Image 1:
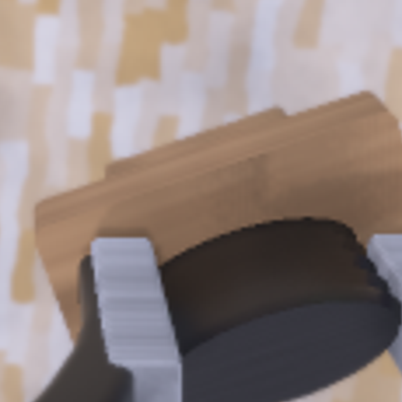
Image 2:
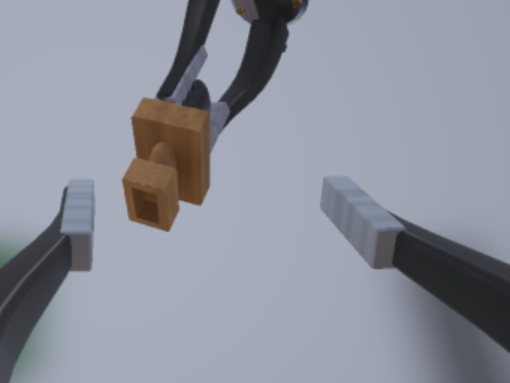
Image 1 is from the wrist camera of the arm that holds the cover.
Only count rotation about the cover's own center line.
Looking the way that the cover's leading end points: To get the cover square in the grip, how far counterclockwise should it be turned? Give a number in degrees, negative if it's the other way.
-19
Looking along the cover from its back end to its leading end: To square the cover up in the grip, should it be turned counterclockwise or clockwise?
clockwise
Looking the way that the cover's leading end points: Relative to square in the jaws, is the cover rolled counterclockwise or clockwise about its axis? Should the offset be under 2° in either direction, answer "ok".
counterclockwise
